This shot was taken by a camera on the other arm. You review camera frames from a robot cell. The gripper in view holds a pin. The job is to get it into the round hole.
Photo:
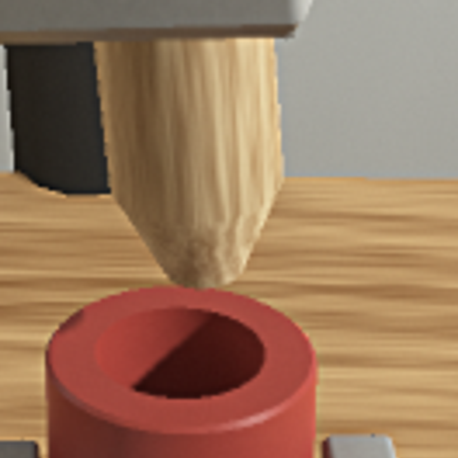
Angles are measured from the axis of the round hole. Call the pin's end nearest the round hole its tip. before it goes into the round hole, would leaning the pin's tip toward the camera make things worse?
no
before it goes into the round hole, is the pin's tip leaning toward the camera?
no
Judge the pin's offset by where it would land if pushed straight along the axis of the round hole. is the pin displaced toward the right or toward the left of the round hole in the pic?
toward the right
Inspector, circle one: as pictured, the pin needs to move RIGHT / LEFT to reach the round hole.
Left
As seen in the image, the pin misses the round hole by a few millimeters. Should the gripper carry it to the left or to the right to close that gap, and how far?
To the left, 2.0 mm
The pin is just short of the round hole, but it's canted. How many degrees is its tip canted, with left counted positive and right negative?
-5°
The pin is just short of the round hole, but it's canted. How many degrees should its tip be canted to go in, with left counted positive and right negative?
+5°
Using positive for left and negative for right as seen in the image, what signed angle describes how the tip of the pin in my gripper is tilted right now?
-5°
